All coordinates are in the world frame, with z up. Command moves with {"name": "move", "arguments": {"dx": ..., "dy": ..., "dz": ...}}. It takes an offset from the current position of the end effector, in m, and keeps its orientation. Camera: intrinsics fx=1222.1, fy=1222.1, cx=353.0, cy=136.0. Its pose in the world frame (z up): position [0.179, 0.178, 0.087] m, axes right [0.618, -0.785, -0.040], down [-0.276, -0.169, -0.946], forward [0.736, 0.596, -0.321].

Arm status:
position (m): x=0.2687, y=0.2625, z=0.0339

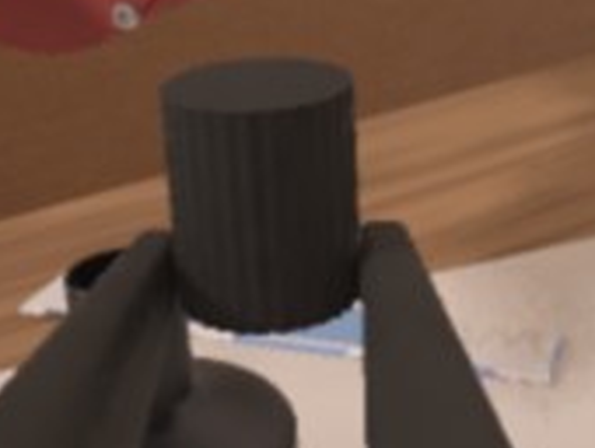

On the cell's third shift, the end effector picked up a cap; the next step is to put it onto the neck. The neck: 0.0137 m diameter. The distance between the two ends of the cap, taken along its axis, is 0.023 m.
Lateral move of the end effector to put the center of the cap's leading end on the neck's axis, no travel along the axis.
{"name": "move", "arguments": {"dx": -0.0017, "dy": 0.0213, "dz": 0.0000}}
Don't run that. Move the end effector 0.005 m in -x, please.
{"name": "move", "arguments": {"dx": -0.0050, "dy": 0.0000, "dz": 0.0000}}
